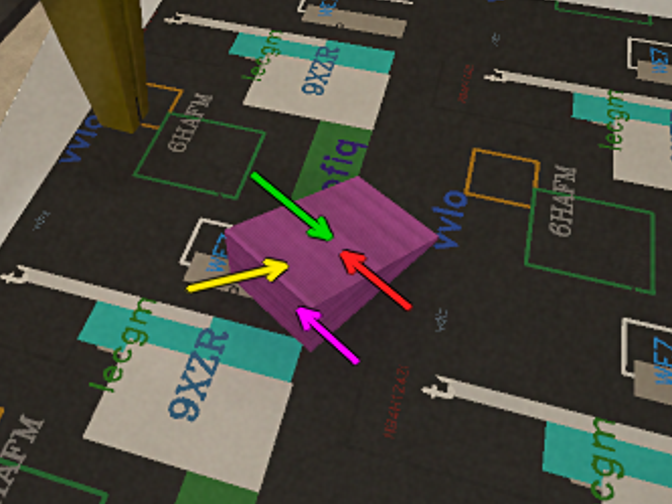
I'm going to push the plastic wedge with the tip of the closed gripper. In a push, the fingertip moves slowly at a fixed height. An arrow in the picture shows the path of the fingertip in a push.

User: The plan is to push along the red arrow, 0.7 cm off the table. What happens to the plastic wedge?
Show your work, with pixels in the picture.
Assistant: The push goes from (408, 307) to (344, 254).
In the picture, it goes mostly left.
The center of mass is at (318, 258). Projected to the push's height, it's at (317, 265).
The push's line passes above the center of mass.
Pushing left, above the center of mass, turns it counterclockwise.
Answer: It slides, and turns counterclockwise by about 30° (seen from above).
